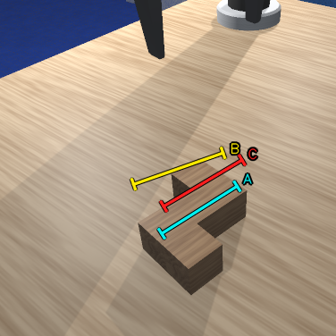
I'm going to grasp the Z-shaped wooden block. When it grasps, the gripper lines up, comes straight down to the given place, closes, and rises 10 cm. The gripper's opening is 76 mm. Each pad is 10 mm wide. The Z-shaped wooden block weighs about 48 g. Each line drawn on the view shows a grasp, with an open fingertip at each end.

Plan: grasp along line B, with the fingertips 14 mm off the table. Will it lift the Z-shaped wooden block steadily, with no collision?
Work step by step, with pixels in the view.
Open fingertips: (133, 184) and (223, 153)
Way in: clear.
Between the pads: nothing. They close 4 mm to the side of it.
Answer: No.
